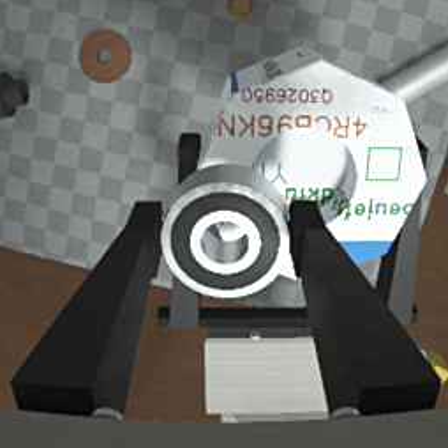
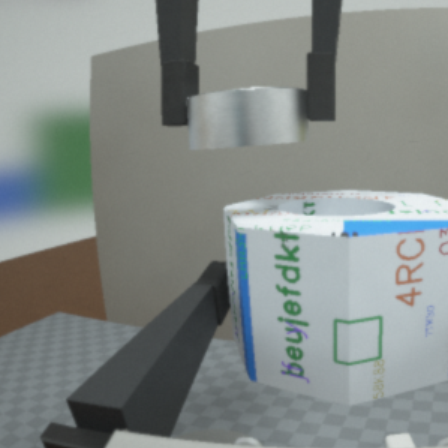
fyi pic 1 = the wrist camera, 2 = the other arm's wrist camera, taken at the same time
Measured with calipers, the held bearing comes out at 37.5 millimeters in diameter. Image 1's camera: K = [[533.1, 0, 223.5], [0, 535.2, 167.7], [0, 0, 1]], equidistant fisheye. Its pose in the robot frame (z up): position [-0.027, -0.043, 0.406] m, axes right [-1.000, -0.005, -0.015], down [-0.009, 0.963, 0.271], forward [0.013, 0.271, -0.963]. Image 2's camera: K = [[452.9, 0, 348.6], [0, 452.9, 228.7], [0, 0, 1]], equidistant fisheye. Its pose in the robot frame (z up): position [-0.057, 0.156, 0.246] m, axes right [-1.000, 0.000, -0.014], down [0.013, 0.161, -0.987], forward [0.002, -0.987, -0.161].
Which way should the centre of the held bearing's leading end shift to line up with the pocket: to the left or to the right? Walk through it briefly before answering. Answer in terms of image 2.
Leading end at x=249, y=144, pocket at x=336, y=205
Gap along the axis ≈ 20.4 mm
Pushed straight in, it lands at x=251, y=209
Its miss has a component of 85.5 px to the left
Scale that way ≈ 3.13 px/mm
Offset = 85.5 / 3.13 = 27.3 mm
Answer: Right
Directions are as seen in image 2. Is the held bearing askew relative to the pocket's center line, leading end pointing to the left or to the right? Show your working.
Leading end at x=249, y=144
10 mm back along its center line: x=247, y=112
If it were straight, that would be at x=249, y=112
The difference has a component of 1.5 px to the left
At about 3.2 px/mm, that's 1.5 / 3.2 = 0.5 mm
Its tail end leans asin(0.5 / 10) = 3° that way, so its leading end points to the right
Answer: Right
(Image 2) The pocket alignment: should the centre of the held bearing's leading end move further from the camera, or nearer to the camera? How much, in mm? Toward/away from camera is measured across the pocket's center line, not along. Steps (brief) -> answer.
Image 2: leading end at x=249, y=144, pocket at x=336, y=205
Image 1: leading end at x=227, y=220, pocket at x=304, y=181
Let g be the gap along the axis, d the offset away from image 2's camera, and s the offset to the right in image 2
s ≈ -27.3 mm
In image 2 it looks 19.4 mm out along the axis: 0.99 g + 0.16 d + 0.01 s = 19.4
In image 1 it looks 2.2 mm out along the axis: 0.37 g - 0.89 d + 0.27 s = 2.2
Solving: g = 20.2 mm, d = -2.3 mm
Answer: Further, 2.3 mm
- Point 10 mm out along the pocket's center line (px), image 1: x=308, y=191
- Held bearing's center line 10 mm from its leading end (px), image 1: x=225, y=234
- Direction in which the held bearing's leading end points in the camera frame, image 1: [0.05, -0.33, 0.94]
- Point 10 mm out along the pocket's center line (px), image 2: x=336, y=175
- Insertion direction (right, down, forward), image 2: [0.00, 0.98, 0.21]
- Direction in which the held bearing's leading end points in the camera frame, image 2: [0.05, 0.97, 0.22]
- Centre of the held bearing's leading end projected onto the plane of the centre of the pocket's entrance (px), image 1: x=227, y=196
